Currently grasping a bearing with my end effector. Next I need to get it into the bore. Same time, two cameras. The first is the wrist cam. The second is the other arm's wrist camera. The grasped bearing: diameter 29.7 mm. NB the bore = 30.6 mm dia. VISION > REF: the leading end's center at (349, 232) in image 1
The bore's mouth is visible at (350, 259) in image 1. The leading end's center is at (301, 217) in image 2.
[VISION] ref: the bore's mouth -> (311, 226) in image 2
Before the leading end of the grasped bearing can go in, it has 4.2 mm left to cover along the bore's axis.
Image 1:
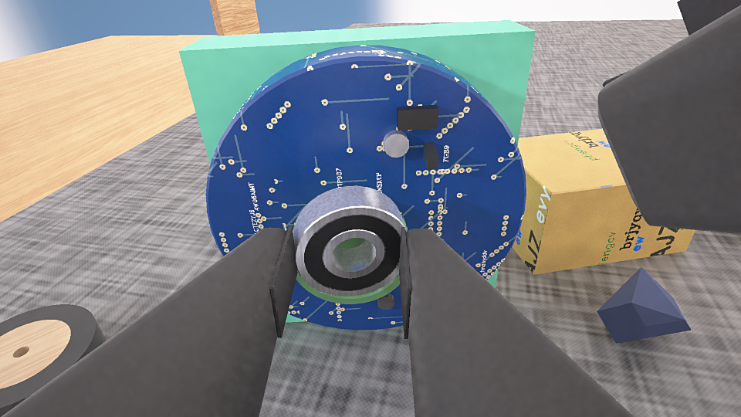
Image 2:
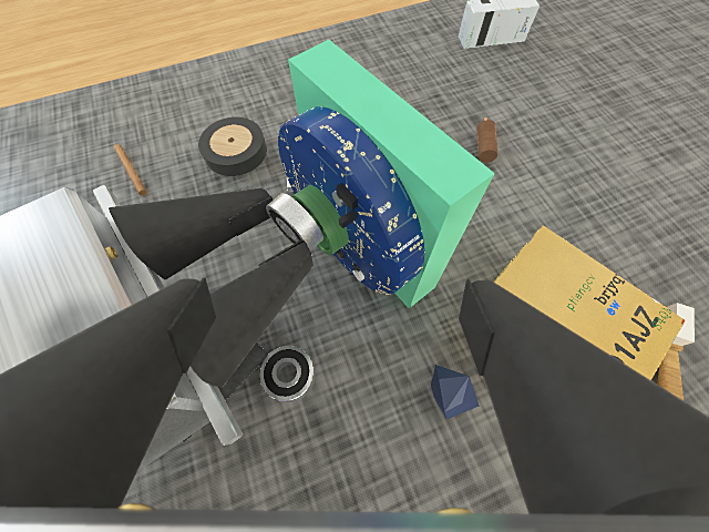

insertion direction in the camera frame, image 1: [-0.04, -0.53, 0.85]
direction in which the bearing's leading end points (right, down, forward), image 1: [-0.18, -0.57, 0.81]
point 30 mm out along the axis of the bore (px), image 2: (262, 258)
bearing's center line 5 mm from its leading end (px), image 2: (294, 224)
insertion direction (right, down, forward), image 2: [0.78, -0.56, 0.27]
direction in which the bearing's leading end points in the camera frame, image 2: [0.69, -0.68, 0.26]
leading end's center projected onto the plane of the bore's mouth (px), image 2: (308, 213)
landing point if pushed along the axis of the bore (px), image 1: (349, 224)
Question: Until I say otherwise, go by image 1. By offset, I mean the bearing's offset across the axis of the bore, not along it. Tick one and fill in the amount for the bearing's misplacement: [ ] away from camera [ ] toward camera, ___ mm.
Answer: Toward camera, 12.6 mm
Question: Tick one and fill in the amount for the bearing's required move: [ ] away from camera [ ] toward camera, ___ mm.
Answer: Away from camera, 12.6 mm
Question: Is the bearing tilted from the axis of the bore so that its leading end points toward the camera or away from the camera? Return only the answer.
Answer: toward
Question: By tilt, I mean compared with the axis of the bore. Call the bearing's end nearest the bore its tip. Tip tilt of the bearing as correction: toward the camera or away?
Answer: As correction, the tip should be tilted 3° away from the camera.
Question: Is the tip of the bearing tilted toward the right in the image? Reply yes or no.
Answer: no
